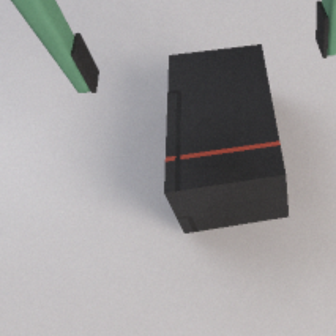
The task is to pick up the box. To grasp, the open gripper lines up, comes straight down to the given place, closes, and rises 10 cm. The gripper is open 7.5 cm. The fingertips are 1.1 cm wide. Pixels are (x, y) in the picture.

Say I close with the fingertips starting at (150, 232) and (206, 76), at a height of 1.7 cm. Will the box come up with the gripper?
No
